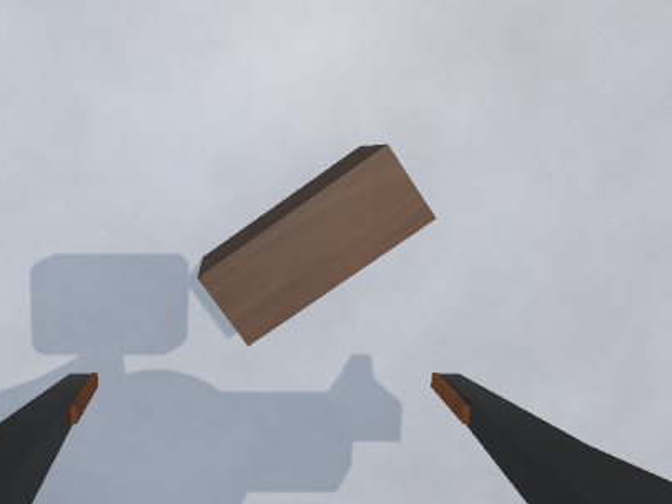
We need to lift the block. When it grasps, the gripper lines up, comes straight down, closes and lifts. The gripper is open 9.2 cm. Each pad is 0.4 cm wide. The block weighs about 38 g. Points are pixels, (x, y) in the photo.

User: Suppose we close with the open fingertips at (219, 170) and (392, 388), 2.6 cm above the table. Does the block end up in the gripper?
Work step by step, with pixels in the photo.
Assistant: Way in: clear.
The fingers overlap it by 0.7 cm from their tips.
Width at the pads: 2.7 cm
Once gripped, the pads press on it head-on.
Weight: about 38 g
Center of mass: (307, 239), 0.9 cm horizontally from the middle of where it's gripped
The pads can hold that.
Answer: Yes
